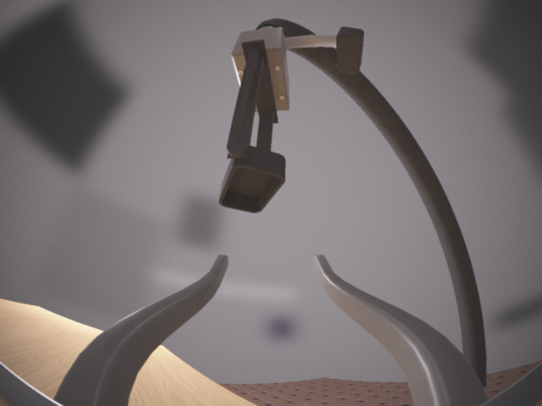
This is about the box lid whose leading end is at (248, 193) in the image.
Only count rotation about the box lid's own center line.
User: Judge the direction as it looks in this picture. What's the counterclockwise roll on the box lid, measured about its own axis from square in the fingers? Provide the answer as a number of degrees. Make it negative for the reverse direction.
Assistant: -29

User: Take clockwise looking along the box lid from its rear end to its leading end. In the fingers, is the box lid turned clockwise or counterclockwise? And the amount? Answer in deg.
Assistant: Counterclockwise, 29 deg

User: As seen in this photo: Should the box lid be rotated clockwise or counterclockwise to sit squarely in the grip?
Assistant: Counterclockwise
